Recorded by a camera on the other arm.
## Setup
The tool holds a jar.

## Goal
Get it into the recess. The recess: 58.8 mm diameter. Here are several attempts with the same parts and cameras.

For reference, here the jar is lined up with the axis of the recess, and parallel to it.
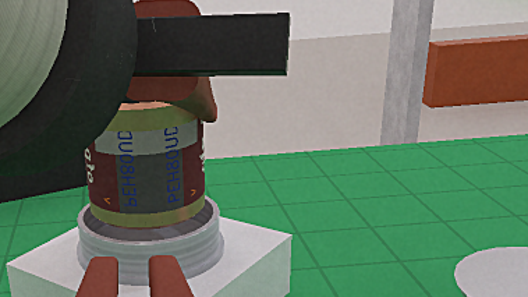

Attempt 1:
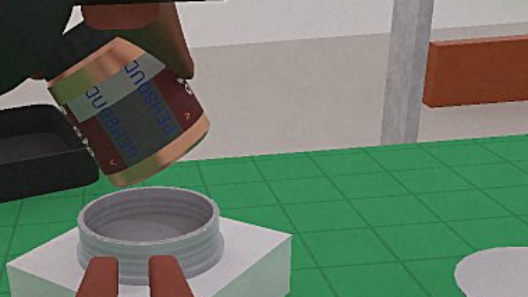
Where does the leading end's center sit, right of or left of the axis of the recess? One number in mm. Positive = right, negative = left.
+7.7

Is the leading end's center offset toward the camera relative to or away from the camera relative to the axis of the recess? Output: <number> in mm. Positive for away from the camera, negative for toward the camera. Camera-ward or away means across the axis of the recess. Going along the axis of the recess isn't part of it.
+4.8

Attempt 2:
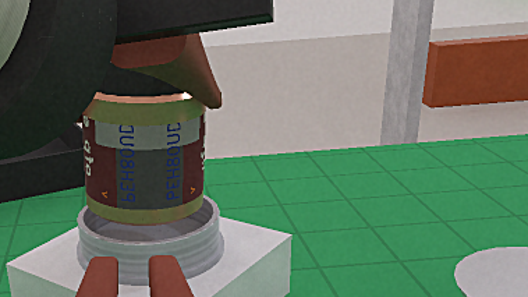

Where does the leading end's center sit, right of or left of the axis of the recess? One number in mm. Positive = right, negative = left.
-1.3

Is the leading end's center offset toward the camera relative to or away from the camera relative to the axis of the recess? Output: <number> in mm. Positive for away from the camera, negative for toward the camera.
-3.1

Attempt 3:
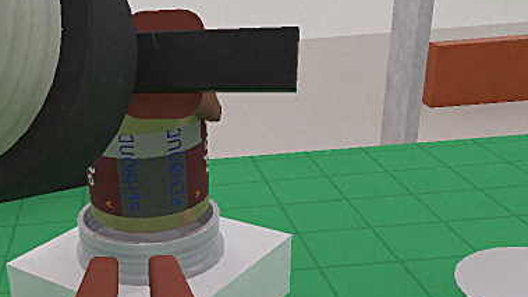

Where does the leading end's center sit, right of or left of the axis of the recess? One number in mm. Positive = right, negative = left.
+1.3

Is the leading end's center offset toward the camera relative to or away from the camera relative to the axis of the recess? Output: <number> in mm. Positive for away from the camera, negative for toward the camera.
-7.3

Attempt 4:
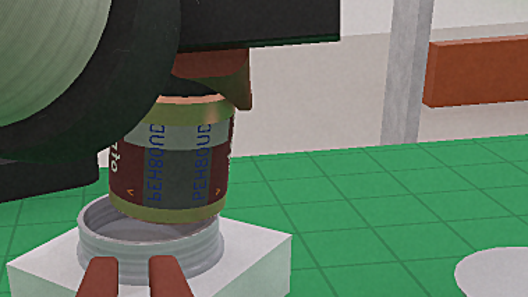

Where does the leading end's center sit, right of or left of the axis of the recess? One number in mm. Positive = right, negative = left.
+8.7

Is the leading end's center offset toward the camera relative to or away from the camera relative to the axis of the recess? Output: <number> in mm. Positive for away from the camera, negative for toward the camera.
-3.2

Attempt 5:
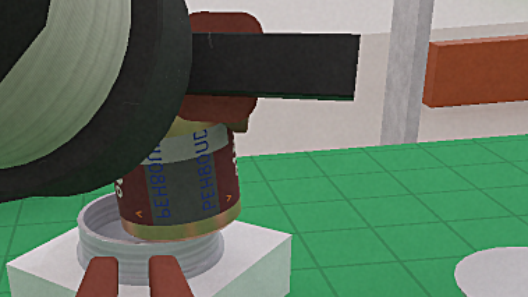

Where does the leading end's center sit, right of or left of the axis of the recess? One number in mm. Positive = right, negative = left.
+14.5

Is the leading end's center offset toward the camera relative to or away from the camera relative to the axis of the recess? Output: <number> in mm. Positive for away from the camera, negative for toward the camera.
-14.6
